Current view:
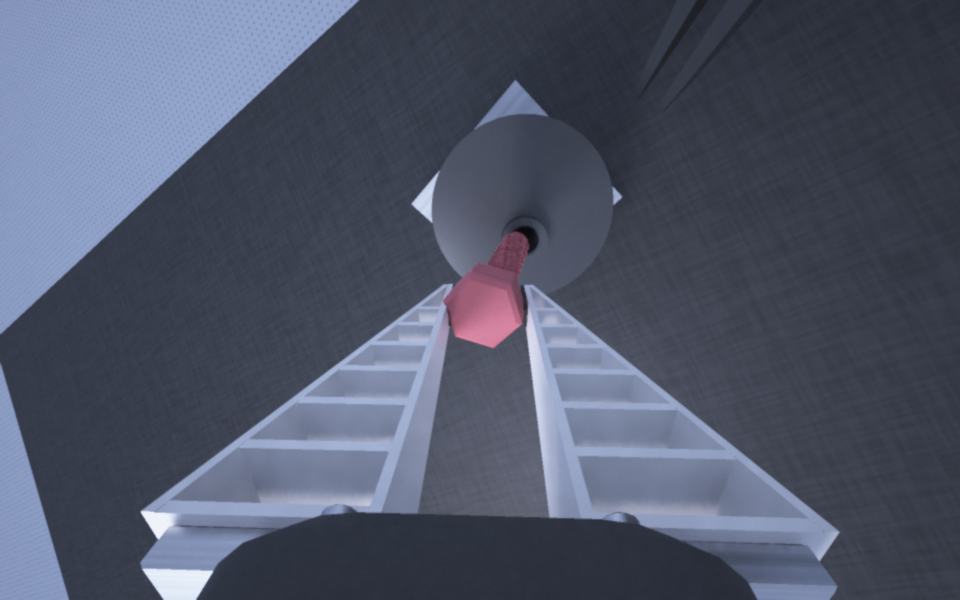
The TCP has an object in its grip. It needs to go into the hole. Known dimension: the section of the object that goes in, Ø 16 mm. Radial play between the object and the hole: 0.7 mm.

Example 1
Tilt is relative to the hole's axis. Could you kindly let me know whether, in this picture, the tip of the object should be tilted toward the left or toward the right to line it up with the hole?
The tip should be tilted toward the left.
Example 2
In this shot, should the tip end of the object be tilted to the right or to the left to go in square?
It should be tilted to the left.
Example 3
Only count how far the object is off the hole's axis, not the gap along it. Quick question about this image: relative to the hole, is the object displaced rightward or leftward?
It's displaced leftward.
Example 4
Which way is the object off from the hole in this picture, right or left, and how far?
Left, 6.2 mm
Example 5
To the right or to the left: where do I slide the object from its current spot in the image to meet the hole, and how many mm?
To the right, 6.2 mm
